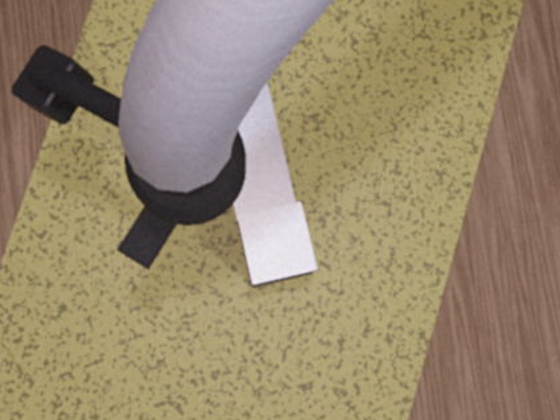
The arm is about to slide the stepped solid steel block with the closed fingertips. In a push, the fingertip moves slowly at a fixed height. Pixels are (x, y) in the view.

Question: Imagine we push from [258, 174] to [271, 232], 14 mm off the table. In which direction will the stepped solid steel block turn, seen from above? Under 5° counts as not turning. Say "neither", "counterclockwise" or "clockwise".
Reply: neither
